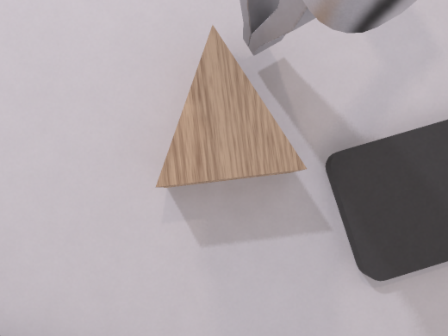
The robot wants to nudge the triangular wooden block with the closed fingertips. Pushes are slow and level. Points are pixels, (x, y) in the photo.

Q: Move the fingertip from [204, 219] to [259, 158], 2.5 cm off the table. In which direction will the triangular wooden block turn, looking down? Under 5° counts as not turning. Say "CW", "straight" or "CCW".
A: CCW
